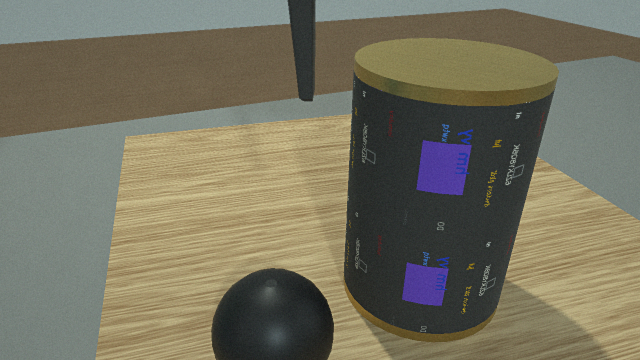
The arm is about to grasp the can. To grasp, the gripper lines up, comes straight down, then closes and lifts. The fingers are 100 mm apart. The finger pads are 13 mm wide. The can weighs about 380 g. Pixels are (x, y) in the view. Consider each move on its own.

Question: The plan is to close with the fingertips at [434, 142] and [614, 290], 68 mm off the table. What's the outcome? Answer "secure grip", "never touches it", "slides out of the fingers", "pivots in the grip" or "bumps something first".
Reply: bumps something first

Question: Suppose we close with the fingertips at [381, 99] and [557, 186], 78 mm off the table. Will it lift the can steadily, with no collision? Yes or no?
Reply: Yes

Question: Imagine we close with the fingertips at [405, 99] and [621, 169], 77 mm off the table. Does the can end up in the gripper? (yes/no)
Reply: no

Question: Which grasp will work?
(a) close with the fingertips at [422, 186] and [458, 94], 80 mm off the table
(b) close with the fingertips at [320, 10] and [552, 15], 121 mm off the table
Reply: (a)

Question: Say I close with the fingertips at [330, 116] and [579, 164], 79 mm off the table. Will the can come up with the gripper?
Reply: Yes.

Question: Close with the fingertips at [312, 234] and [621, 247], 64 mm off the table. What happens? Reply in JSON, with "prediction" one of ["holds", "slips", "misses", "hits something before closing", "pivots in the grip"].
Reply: {"prediction": "misses"}

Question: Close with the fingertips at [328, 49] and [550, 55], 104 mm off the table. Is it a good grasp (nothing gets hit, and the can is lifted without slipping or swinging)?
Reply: No

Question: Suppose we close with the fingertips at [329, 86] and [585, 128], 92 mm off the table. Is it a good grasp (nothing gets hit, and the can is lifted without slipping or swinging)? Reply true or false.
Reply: true

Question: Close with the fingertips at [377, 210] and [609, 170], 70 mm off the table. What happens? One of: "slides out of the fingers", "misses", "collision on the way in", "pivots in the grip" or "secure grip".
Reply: slides out of the fingers

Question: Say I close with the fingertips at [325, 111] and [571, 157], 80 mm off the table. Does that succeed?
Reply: Yes.

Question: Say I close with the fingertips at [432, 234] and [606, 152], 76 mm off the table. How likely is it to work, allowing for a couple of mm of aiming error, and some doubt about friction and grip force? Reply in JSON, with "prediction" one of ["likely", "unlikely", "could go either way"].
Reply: {"prediction": "unlikely"}
